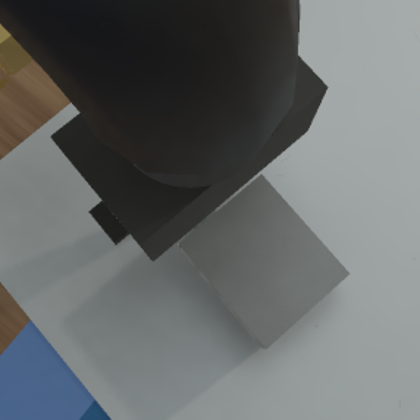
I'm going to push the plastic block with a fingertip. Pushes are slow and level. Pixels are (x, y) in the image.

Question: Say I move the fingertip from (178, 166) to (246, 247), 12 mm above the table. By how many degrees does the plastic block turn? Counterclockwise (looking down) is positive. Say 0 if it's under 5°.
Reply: 0
